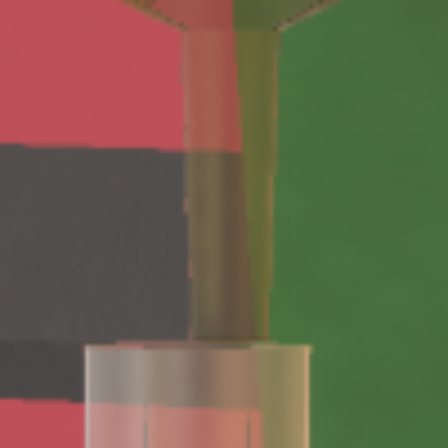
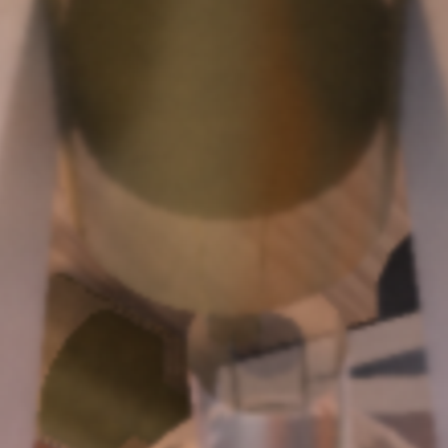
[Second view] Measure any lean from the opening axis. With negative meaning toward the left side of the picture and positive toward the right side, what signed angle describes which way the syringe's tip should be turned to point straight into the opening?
+2°
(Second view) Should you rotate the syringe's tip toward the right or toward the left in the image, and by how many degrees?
Toward the right, 2°
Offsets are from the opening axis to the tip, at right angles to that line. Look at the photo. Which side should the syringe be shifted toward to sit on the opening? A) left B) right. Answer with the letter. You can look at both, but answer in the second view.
B
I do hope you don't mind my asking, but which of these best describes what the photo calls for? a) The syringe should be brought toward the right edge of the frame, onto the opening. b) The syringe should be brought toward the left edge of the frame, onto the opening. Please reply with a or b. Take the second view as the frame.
a
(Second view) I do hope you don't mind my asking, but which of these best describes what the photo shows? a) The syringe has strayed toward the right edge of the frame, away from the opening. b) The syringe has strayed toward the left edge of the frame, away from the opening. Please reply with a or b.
b
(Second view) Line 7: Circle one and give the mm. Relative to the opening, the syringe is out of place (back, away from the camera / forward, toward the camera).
Back, away from the camera, 1 mm
